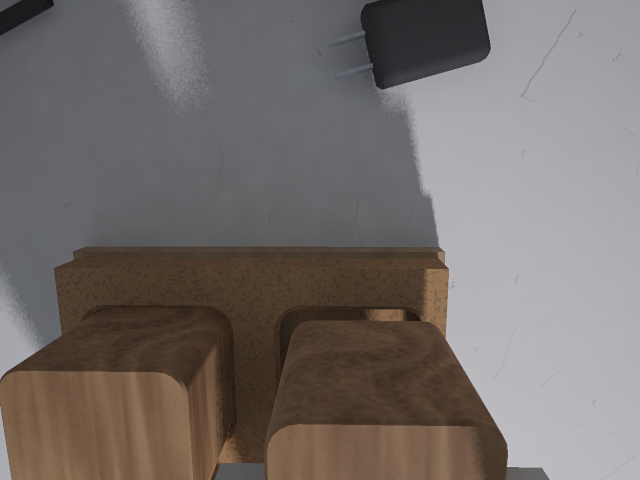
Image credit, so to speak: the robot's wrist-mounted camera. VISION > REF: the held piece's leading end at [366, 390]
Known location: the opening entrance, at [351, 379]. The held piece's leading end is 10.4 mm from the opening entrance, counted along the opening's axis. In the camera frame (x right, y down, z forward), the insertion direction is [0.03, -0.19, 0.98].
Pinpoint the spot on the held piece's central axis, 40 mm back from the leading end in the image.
[374, 459]

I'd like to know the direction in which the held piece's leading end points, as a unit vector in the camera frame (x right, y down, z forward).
[0.03, -0.19, 0.98]

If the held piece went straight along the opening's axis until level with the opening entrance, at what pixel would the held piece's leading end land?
[364, 377]

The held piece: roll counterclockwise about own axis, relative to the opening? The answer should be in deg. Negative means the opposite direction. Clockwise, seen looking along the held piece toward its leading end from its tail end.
0.0

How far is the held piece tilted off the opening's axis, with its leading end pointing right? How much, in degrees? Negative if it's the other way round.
0.0

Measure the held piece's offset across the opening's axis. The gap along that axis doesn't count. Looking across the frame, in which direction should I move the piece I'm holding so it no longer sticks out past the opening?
To the left.

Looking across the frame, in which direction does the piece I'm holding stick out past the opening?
To the right.

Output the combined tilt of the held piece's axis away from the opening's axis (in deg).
0.0 degrees
